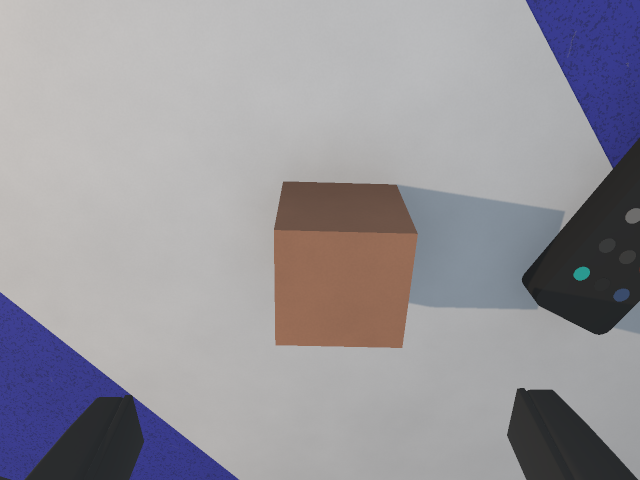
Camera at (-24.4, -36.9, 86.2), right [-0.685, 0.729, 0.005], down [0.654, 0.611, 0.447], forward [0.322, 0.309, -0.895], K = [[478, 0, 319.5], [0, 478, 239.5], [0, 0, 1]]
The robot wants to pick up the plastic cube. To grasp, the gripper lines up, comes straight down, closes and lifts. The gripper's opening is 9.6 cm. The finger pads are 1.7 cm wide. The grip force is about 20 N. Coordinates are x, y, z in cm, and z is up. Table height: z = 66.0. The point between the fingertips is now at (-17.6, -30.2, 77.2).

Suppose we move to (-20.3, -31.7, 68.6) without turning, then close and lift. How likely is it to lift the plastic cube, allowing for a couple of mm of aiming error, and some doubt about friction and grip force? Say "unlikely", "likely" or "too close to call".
too close to call

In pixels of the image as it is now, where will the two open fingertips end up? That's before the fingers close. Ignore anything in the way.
(219, 190) and (465, 185)

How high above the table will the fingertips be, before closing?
2.6 cm
